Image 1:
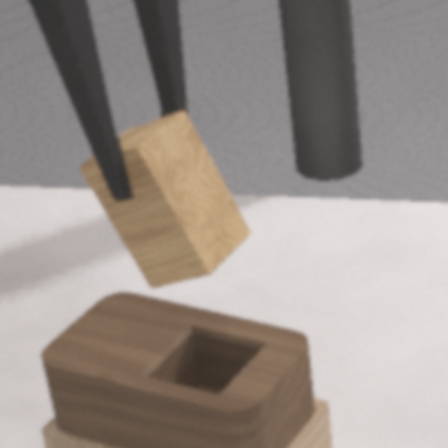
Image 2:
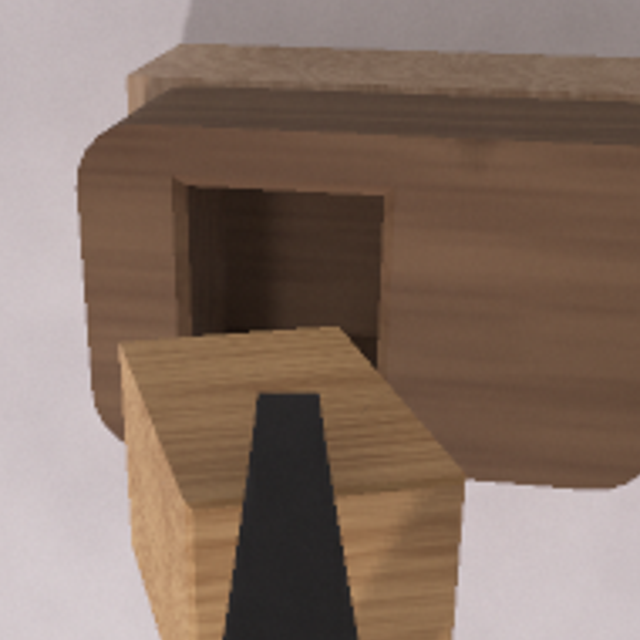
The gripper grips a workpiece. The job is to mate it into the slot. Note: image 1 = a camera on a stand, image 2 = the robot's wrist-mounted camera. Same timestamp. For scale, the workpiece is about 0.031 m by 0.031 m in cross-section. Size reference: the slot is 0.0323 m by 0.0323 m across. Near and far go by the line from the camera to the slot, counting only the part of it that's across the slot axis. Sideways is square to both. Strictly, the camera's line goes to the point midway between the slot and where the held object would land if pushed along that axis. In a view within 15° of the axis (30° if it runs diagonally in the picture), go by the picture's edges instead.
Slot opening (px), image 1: (204, 358)
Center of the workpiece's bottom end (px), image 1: (202, 262)
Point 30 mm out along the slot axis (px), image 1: (194, 294)
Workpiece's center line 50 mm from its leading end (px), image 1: (137, 148)
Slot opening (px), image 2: (281, 293)
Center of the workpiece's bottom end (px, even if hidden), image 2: (231, 436)
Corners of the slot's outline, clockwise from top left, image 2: (183, 188), (382, 198), (374, 393), (190, 379)
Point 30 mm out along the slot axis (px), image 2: (240, 356)
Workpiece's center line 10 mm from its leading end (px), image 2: (245, 463)
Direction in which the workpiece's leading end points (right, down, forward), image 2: [-0.22, -0.51, 0.83]
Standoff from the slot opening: 39.5 mm
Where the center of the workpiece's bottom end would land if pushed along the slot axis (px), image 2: (285, 345)
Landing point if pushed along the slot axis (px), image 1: (214, 346)

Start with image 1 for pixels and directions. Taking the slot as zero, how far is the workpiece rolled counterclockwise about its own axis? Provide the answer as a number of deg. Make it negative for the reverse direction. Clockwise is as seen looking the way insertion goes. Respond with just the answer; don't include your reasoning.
0

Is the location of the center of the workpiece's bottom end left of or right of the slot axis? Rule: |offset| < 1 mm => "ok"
Right

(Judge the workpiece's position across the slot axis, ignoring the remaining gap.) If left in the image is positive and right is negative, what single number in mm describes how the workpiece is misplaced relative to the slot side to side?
-4.6 mm

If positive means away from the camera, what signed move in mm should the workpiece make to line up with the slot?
-7.4 mm

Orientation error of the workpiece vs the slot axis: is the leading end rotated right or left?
Right

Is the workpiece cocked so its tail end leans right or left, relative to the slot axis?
Left

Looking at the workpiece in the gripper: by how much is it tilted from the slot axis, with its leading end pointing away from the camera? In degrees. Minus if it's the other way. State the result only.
-14

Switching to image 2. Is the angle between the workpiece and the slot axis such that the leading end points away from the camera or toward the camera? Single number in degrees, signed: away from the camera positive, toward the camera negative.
14

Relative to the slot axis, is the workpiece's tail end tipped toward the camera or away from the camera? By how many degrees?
Toward, 14°
